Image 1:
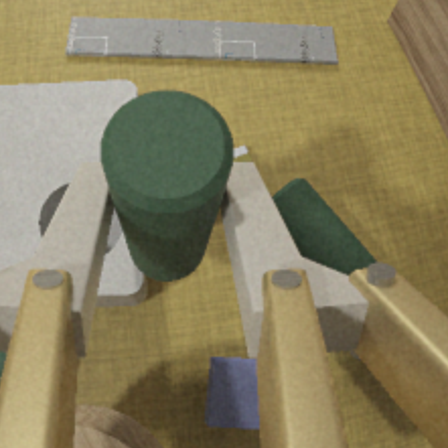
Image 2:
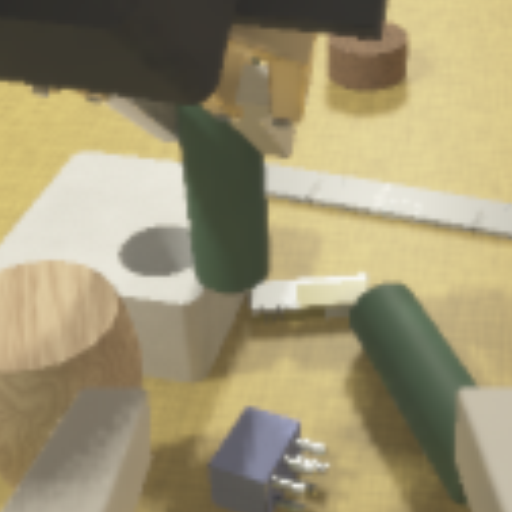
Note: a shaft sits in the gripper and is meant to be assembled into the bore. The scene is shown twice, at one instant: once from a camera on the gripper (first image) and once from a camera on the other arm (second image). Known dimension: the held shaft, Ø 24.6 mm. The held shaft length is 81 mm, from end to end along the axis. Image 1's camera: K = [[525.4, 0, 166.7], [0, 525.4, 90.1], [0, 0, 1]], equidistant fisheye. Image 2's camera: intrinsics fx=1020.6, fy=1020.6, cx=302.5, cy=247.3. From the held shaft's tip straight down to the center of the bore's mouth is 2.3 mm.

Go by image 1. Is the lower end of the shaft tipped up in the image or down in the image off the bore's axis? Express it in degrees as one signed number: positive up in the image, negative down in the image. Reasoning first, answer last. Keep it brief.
Lower end at (167, 245)
50 mm back along its center line: (167, 197)
If it were straight, that would be at (167, 197)
The difference has a component of 0.0 px down in the image
At about 4.07 px/mm, that's 0.0 / 4.07 = 0.0 mm
Its top leans asin(0.0 / 50) = 0° that way
Answer: 0

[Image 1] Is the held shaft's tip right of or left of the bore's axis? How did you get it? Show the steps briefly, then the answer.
Lower end at (167, 245), bore at (80, 220)
Gap along the axis ≈ 2.3 mm
Pushed straight in, it lands at (167, 246)
Its miss has a component of 87.3 px right
Scale that way ≈ 3.03 px/mm
Offset = 87.3 / 3.03 = 28.8 mm
Answer: Right

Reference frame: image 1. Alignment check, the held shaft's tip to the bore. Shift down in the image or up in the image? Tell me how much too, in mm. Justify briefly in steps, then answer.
Lower end at (167, 245), bore at (80, 220)
Gap along the axis ≈ 2.3 mm
Pushed straight in, it lands at (167, 246)
Its miss has a component of 24.8 px down in the image
Scale that way ≈ 2.92 px/mm
Offset = 24.8 / 2.92 = 8.5 mm
Answer: 8.5 mm up
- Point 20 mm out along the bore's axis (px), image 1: (70, 203)
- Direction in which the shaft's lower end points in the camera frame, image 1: [0.00, 0.50, 0.87]
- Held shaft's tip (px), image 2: (233, 273)
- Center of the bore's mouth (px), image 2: (161, 250)
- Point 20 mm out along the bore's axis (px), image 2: (154, 200)
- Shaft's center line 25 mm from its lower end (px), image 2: (227, 209)
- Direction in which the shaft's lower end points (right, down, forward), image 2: [0.03, 0.80, 0.60]
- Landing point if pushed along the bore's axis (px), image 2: (233, 279)

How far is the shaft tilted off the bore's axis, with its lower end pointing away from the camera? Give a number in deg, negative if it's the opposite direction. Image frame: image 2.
0
